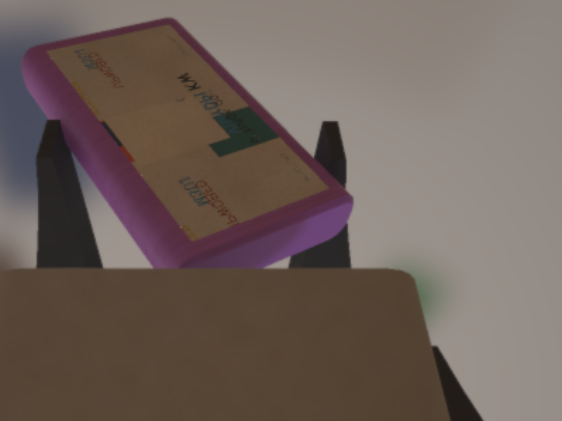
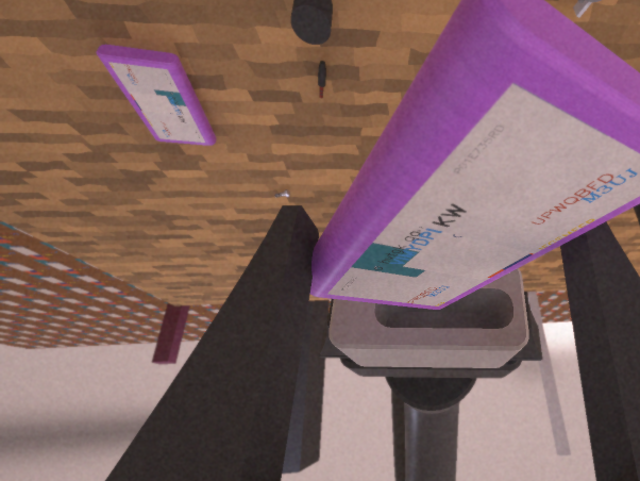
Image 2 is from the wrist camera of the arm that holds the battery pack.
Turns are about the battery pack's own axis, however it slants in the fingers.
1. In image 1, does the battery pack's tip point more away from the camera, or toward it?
Toward

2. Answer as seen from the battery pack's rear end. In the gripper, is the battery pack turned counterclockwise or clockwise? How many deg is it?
Counterclockwise, 6°

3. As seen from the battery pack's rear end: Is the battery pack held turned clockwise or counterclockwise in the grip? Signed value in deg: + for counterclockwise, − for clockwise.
6

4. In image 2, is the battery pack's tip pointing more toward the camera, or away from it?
Away
